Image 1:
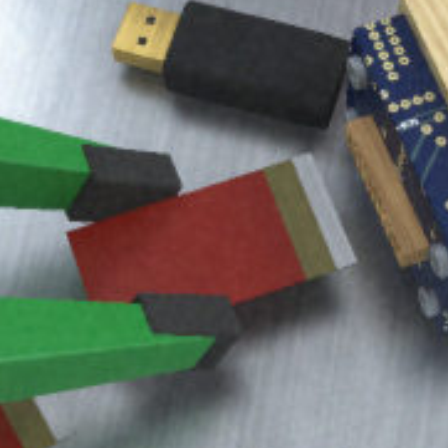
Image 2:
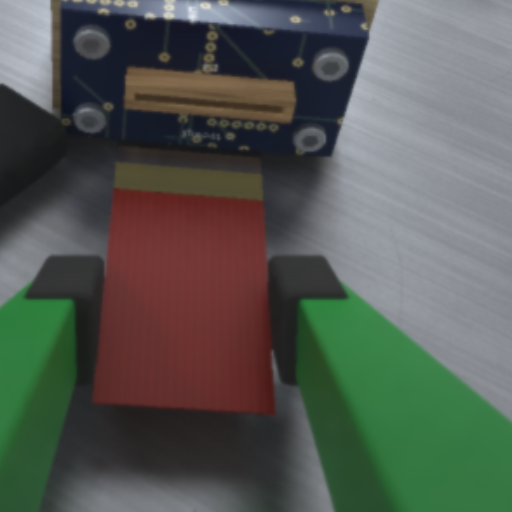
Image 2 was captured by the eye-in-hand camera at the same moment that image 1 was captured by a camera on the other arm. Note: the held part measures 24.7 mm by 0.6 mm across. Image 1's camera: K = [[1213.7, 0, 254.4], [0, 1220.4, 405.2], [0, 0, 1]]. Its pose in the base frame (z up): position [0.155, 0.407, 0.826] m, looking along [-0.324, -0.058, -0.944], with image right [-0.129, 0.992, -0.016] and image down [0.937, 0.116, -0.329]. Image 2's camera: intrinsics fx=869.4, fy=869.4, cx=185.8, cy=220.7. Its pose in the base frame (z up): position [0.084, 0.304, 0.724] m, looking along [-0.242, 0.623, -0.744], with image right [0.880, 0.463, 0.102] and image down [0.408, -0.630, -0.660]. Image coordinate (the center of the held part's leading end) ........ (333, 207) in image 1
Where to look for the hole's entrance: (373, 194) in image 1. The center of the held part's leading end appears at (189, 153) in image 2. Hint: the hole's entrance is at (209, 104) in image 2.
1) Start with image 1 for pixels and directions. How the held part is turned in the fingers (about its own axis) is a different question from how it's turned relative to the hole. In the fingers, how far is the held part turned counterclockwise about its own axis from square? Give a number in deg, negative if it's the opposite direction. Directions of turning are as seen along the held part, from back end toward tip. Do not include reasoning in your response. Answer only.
-6
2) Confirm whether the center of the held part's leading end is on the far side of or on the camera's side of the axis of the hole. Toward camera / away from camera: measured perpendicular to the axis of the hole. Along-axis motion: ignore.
Far side
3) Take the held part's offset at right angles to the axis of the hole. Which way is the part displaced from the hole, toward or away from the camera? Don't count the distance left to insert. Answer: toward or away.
away
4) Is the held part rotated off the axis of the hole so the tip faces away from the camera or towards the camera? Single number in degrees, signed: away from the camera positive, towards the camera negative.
0
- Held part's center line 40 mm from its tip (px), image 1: (132, 273)
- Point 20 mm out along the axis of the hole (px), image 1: (271, 227)
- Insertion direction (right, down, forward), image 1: [0.94, -0.32, 0.09]
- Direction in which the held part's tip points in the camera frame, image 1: [0.94, -0.32, 0.09]
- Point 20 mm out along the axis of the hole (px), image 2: (209, 188)
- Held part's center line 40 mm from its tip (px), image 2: (185, 349)
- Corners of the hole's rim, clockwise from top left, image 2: (135, 94), (284, 107), (282, 114), (135, 101)
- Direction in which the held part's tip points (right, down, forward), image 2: [0.02, -0.75, 0.66]
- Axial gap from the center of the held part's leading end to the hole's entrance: 6.5 mm
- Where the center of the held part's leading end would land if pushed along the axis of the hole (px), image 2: (189, 127)
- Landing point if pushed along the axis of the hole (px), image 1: (365, 196)
